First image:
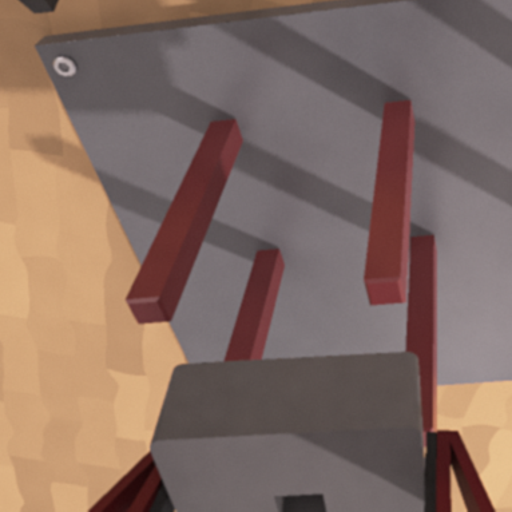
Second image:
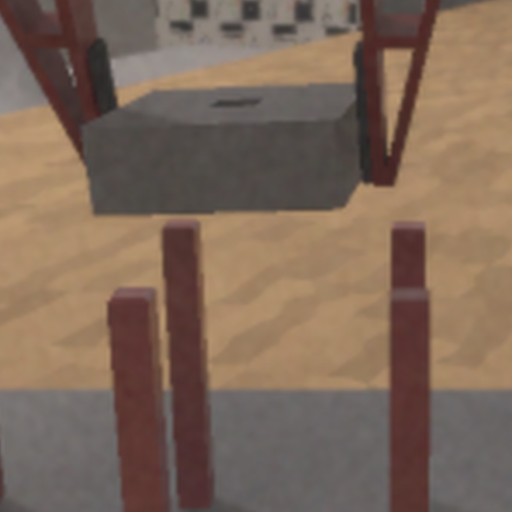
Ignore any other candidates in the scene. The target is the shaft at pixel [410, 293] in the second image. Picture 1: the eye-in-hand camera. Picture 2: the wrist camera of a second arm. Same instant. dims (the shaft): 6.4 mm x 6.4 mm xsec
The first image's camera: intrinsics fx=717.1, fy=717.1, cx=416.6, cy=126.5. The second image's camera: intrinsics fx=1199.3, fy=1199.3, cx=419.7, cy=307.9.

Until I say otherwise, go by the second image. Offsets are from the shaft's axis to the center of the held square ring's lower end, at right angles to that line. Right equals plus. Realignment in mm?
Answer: 25.9 mm
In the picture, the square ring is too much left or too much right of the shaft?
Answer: Too much left
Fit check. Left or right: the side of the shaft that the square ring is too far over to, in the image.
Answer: Left
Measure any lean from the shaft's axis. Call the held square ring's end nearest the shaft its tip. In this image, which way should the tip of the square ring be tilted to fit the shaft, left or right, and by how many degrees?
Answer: Left, 3 degrees
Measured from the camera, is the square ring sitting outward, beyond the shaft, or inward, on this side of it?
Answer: Outward
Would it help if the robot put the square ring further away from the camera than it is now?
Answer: No
